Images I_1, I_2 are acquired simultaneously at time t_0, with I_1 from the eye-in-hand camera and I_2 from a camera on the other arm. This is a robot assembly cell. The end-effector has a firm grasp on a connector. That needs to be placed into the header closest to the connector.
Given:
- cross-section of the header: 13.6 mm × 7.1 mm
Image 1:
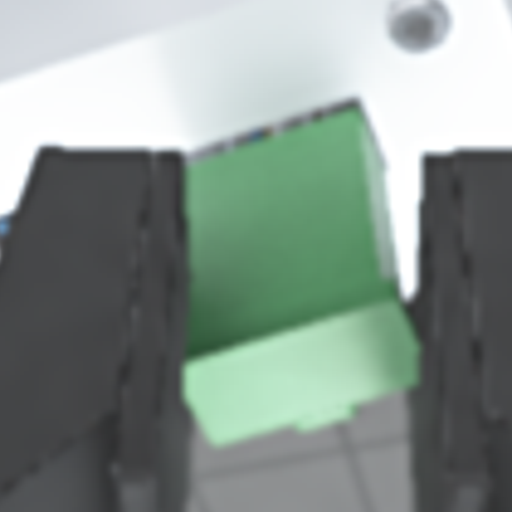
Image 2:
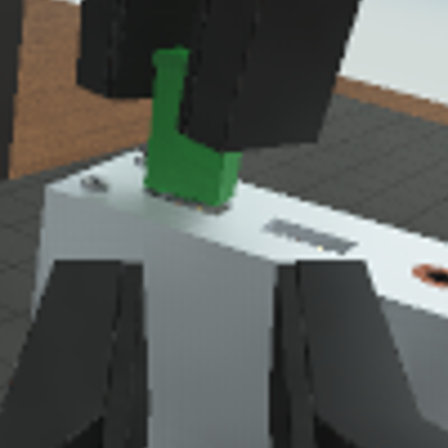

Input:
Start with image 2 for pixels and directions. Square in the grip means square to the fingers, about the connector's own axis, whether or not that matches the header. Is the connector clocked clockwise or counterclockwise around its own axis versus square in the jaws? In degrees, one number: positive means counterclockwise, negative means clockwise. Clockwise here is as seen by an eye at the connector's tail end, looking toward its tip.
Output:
21
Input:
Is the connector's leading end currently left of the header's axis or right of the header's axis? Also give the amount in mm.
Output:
0 mm
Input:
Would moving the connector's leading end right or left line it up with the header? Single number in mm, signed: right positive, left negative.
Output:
0
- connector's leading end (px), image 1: (287, 169)
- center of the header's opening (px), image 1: (287, 161)
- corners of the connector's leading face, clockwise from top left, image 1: (185, 163), (358, 104), (388, 174), (220, 230)
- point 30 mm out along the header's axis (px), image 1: (292, 469)
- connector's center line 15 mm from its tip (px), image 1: (297, 306)
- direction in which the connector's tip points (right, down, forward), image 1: [-0.03, -0.58, 0.81]
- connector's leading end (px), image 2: (188, 193)
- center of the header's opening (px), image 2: (188, 198)
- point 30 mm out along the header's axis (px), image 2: (220, 8)
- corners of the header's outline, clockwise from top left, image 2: (140, 192), (160, 182), (235, 205), (217, 216)
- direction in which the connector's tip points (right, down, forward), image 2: [-0.12, 0.92, 0.38]
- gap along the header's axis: 1 mm
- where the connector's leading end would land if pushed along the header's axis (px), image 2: (187, 199)
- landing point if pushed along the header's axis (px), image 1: (287, 160)
